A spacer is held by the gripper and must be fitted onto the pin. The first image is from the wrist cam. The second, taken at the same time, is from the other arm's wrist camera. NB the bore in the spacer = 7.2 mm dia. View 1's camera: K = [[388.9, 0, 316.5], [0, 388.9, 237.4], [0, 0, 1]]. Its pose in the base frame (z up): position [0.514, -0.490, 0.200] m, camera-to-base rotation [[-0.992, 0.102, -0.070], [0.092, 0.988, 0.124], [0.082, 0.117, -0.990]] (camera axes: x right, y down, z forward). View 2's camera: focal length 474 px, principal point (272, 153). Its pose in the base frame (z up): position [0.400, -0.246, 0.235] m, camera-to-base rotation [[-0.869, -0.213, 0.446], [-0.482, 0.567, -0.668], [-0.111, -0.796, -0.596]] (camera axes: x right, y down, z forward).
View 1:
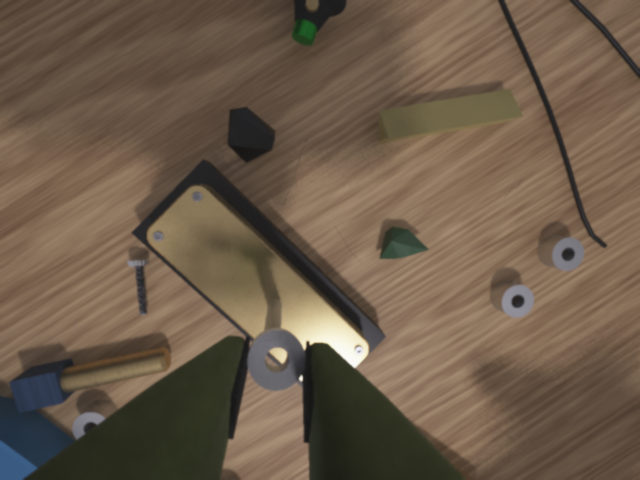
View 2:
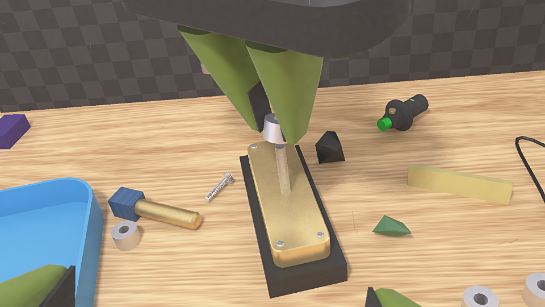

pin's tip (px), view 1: (272, 336)
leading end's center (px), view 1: (275, 354)
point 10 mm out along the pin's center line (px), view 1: (271, 347)
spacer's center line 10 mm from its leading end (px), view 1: (276, 359)
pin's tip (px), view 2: (280, 145)
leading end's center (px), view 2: (277, 137)
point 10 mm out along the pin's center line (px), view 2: (278, 132)
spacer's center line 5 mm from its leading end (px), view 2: (278, 129)
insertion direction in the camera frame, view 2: [0.11, 0.80, 0.60]
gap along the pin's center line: 0.84 cm
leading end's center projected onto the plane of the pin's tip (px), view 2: (279, 149)
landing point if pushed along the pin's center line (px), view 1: (276, 344)

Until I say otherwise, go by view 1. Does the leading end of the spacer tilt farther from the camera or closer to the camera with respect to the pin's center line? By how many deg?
16° farther

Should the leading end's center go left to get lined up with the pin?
yes

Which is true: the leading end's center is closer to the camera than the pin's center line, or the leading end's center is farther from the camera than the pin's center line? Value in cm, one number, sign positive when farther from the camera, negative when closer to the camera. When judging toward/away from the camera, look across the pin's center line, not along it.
+0.30

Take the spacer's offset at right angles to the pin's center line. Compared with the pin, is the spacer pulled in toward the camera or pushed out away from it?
Pushed out

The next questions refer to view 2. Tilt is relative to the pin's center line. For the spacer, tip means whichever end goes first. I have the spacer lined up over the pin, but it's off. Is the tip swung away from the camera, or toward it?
Toward the camera.
